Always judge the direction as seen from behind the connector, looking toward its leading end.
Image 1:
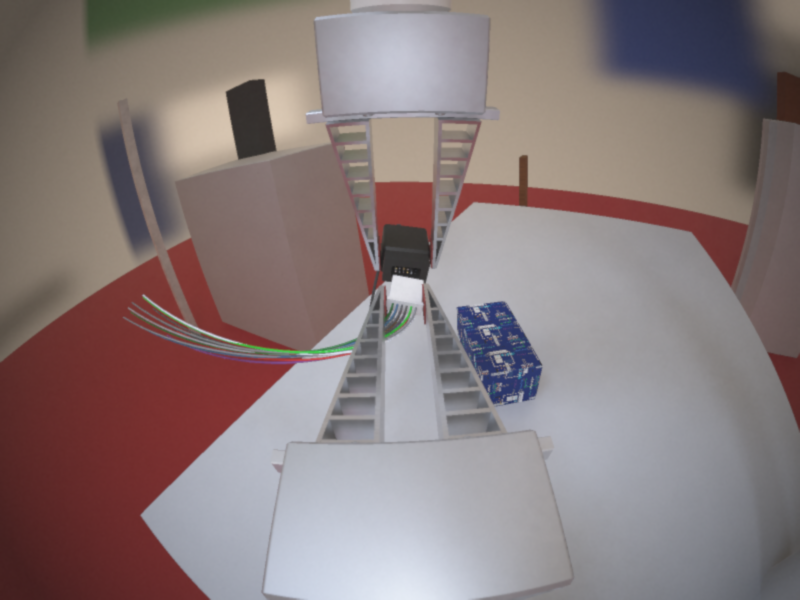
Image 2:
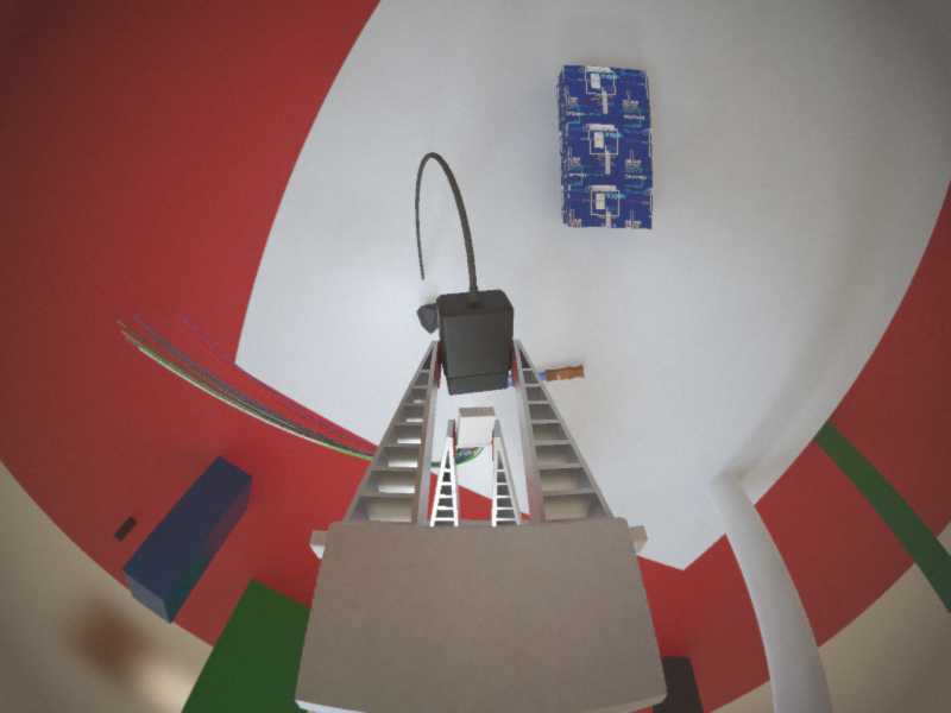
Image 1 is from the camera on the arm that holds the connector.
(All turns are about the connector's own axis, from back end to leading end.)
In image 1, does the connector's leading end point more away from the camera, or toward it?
Away
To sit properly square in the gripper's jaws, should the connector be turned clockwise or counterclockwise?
Counterclockwise
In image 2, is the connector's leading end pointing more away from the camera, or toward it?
Toward
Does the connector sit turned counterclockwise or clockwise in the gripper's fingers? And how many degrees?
Clockwise, 11 degrees
